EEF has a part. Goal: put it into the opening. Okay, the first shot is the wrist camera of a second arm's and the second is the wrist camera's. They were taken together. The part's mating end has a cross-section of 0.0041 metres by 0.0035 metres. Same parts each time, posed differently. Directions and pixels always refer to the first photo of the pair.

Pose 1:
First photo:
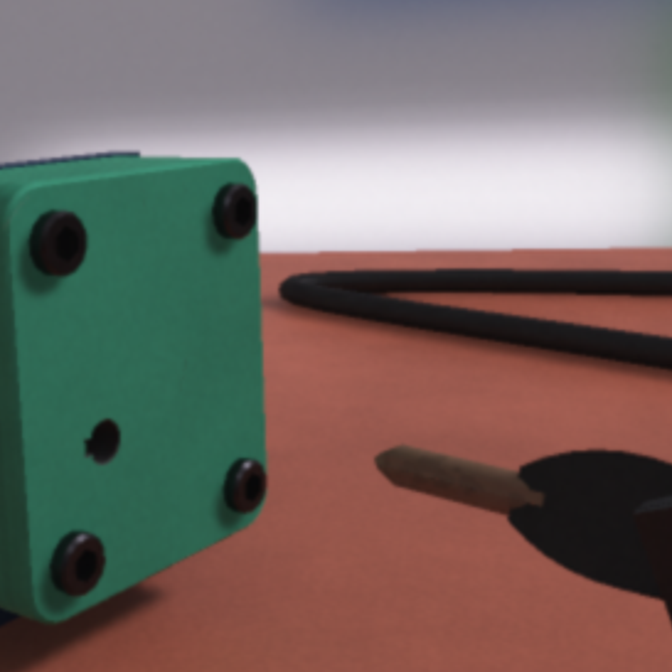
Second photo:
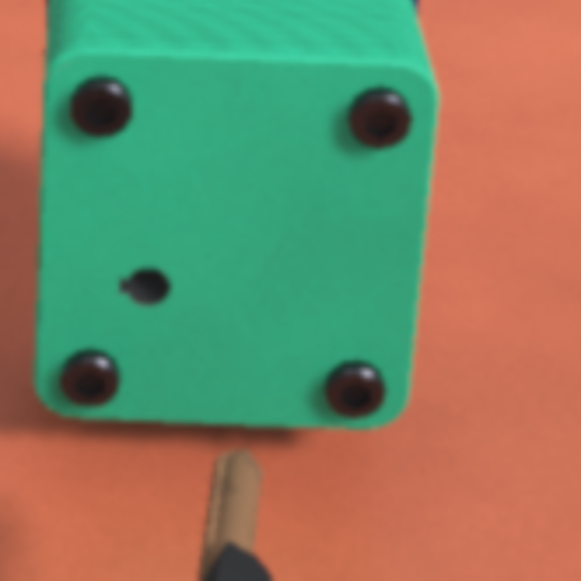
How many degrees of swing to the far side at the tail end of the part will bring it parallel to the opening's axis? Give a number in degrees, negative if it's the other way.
7
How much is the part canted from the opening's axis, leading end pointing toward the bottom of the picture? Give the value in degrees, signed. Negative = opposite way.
-3
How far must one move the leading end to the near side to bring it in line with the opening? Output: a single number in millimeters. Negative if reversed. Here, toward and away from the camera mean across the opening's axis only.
7.0
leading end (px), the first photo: (381, 460)
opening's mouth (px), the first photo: (105, 441)
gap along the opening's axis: 25.1 mm

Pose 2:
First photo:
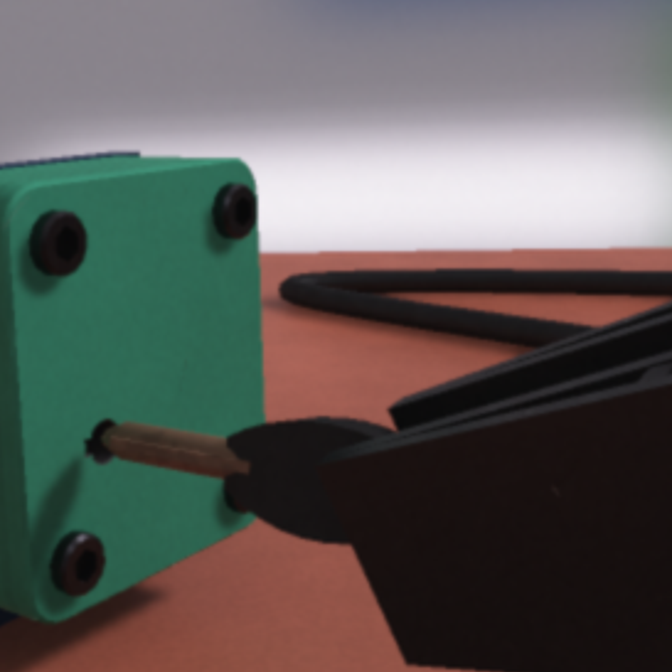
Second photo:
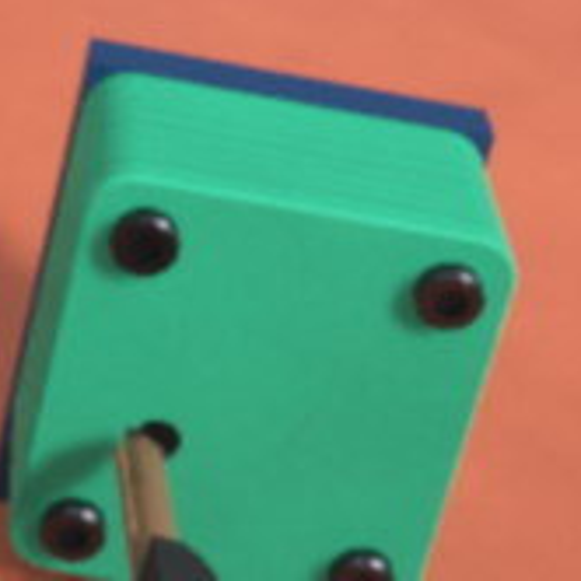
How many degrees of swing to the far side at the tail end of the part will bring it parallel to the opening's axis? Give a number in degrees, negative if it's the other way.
-5
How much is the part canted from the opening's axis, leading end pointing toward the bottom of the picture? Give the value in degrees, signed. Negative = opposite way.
1
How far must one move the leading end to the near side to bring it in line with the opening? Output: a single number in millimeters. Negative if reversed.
-2.1
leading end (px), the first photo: (108, 437)
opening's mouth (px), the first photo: (105, 441)
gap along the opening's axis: 2.2 mm
